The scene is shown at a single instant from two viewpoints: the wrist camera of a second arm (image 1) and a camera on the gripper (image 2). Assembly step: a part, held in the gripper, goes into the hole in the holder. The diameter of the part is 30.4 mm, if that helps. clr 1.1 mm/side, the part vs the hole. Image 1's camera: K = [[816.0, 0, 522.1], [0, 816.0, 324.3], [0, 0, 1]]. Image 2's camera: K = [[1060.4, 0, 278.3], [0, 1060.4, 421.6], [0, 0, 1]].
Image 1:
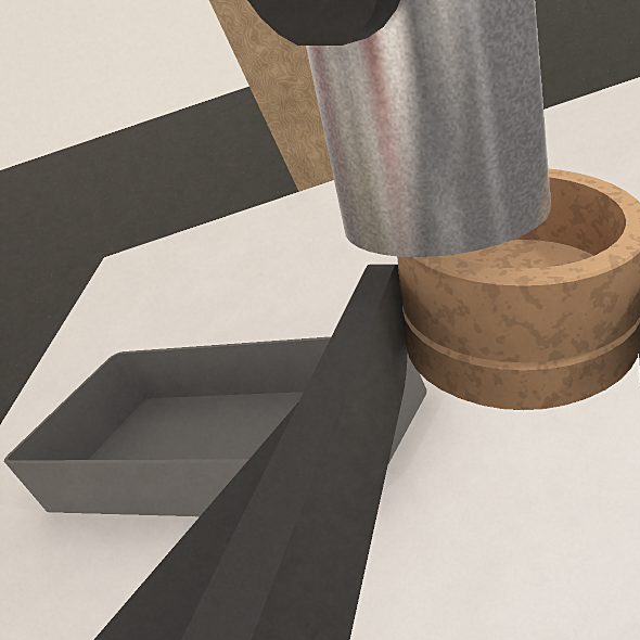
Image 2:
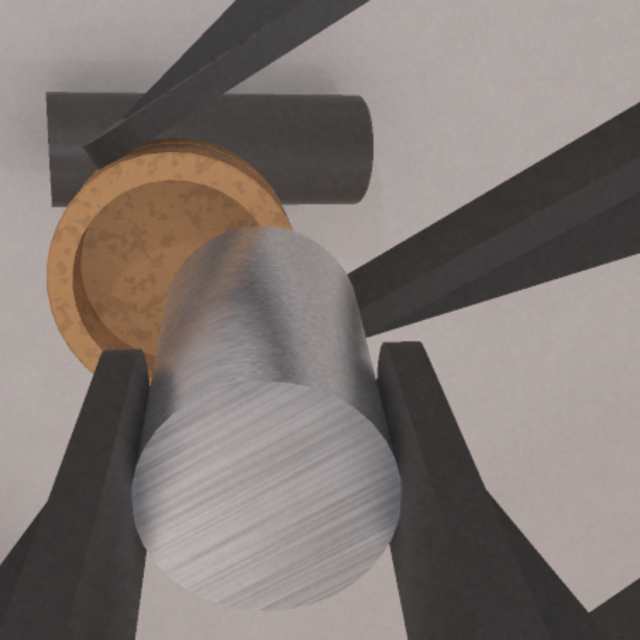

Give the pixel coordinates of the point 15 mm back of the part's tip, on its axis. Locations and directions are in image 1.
(433, 113)
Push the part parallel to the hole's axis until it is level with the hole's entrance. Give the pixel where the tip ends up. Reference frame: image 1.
(449, 243)
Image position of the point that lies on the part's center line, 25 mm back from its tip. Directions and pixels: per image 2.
(263, 390)
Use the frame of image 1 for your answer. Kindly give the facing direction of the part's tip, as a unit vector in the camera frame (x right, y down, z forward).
[0.09, 0.88, 0.47]
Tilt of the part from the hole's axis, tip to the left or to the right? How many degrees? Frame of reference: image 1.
5° right
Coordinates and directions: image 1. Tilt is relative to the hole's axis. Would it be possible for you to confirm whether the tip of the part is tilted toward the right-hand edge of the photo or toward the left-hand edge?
It is tilted toward the right-hand edge.
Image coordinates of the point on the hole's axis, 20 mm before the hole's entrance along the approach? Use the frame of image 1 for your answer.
(523, 93)
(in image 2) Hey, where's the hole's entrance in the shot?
(175, 284)
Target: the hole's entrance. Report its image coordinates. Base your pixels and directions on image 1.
(523, 217)
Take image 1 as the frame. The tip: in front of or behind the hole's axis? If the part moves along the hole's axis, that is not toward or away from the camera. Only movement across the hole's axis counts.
in front
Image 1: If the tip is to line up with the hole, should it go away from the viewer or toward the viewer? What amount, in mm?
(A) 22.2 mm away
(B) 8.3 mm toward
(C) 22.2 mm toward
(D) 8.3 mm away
D
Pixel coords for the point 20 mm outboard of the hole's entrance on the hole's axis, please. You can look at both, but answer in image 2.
(172, 316)
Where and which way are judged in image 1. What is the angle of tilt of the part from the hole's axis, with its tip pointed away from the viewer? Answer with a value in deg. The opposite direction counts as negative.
-6
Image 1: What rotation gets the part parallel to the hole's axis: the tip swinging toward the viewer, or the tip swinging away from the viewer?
away
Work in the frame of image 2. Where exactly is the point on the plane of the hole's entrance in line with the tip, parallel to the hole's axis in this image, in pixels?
(259, 312)
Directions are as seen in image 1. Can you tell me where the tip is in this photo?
(448, 215)
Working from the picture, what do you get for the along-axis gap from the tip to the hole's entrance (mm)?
4.8
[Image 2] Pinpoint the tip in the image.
(261, 320)
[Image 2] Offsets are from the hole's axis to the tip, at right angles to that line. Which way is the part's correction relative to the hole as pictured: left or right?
Left
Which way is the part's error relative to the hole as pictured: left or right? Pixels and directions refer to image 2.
Right
